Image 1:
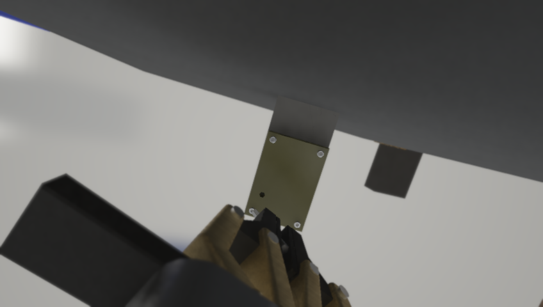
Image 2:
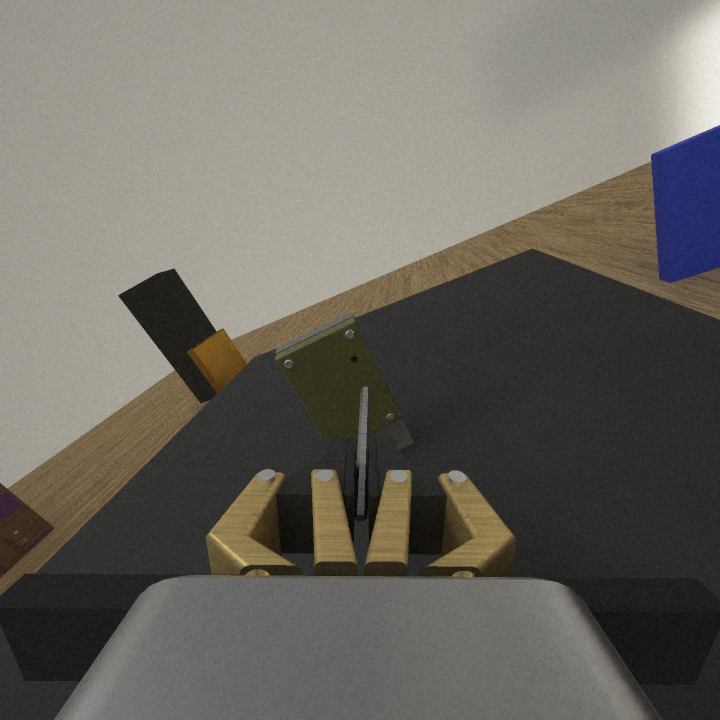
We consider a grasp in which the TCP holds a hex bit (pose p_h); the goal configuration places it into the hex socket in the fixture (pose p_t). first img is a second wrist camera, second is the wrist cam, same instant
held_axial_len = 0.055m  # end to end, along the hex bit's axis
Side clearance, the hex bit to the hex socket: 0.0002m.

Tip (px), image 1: (255, 212)
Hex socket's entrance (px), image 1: (262, 194)
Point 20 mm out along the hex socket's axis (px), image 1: (258, 203)
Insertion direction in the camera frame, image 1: [0.07, -0.13, 0.99]
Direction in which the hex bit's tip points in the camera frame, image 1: [-0.26, -0.01, 0.96]
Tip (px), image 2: (365, 389)
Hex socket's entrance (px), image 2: (354, 359)
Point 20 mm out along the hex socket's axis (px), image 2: (359, 373)
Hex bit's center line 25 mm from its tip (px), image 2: (363, 435)
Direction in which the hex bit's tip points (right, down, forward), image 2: [0.04, -0.60, 0.80]
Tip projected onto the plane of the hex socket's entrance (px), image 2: (355, 360)
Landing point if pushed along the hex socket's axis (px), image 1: (261, 193)
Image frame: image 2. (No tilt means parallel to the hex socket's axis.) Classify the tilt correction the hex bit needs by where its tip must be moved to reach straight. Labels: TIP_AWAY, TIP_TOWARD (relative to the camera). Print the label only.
TIP_AWAY
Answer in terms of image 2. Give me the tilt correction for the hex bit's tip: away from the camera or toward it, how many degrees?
Away from the camera, 14°
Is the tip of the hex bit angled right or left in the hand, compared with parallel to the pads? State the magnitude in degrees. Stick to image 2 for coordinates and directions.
2° right
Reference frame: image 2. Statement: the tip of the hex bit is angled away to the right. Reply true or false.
true
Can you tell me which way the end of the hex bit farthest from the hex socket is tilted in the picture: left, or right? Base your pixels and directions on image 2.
Left
